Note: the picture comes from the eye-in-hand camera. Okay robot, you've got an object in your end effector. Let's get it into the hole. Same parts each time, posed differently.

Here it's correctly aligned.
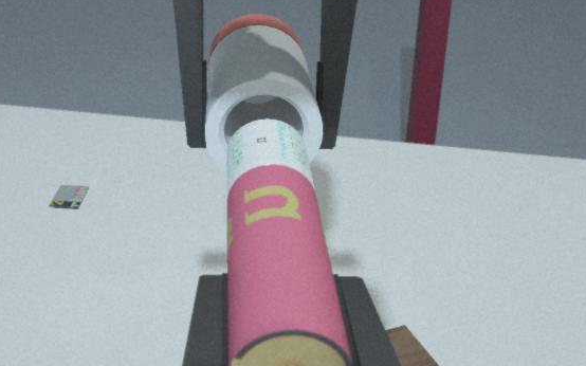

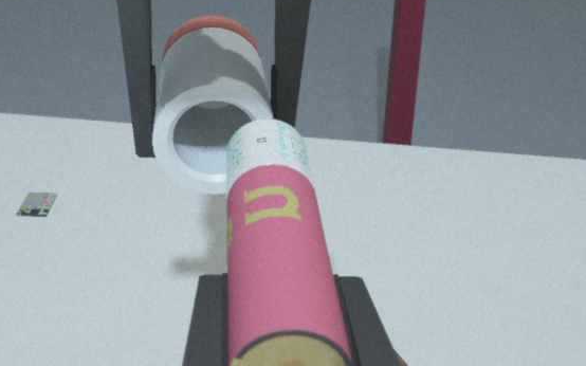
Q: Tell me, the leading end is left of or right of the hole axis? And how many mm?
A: 11.4 mm right
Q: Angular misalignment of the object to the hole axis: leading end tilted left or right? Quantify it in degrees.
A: 1.9° right
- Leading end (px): (266, 153)
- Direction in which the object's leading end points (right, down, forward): [0.01, -0.38, 0.92]
